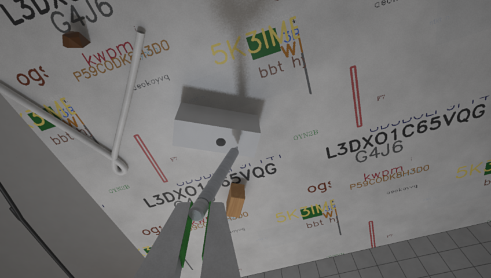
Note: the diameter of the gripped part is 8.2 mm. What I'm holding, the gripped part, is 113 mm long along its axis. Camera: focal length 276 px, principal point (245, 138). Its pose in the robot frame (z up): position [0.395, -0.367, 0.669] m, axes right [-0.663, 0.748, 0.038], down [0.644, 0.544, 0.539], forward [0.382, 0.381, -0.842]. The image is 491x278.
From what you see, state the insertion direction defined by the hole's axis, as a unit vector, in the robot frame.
[0.00, 0.00, -1.00]
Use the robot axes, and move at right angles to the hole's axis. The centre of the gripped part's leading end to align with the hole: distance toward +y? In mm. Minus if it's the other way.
-13.1
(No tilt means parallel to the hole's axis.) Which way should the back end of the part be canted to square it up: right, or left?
It should be canted right.
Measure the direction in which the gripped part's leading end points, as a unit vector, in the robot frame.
[0.08, 0.33, -0.94]
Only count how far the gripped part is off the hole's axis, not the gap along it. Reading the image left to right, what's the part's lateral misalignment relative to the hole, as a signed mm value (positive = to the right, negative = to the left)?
+14.8 mm
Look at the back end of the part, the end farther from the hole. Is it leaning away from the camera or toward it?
Toward it
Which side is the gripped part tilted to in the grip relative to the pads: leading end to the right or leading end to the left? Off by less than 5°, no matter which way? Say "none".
right
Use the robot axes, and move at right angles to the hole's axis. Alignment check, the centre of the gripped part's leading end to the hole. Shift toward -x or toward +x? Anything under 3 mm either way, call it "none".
+x
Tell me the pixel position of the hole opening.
(220, 142)
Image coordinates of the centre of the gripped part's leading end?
(237, 146)
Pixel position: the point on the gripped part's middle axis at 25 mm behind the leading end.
(231, 156)
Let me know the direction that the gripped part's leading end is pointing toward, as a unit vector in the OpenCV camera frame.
[0.16, -0.28, 0.95]
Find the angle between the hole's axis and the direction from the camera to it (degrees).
33°
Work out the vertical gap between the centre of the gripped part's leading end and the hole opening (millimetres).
2.9 mm
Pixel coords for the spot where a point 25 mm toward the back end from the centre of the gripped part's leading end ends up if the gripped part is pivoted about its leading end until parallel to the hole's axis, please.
(237, 164)
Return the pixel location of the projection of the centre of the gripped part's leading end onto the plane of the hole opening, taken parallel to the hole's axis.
(237, 144)
